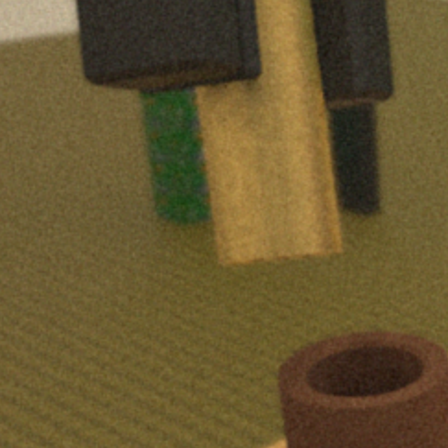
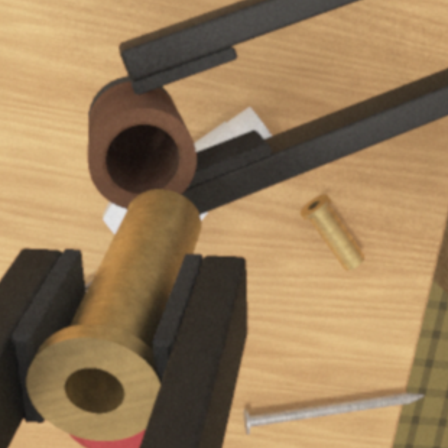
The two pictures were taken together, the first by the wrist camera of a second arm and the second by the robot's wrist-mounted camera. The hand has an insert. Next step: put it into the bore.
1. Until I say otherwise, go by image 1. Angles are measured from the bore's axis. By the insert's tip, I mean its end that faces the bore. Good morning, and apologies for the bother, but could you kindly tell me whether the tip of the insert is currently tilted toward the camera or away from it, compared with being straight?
Toward

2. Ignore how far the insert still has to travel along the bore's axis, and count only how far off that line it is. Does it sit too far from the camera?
Yes.

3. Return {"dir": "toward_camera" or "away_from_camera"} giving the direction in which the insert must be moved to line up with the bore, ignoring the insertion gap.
{"dir": "toward_camera"}
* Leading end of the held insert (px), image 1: (282, 258)
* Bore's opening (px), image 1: (365, 367)
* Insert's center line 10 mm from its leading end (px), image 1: (266, 142)
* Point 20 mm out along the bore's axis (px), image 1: (345, 151)
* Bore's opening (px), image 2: (143, 160)
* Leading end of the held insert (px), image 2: (163, 222)
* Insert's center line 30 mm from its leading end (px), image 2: (98, 382)
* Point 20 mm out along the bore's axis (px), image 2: (152, 199)
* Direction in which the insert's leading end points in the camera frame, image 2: [0.02, -0.42, 0.91]
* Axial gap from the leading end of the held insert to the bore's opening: 10.3 mm
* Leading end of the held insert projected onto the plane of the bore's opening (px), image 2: (158, 200)
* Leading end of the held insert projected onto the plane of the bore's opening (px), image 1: (295, 364)

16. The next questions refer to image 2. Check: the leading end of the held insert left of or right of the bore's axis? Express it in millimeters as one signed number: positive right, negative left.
0.6
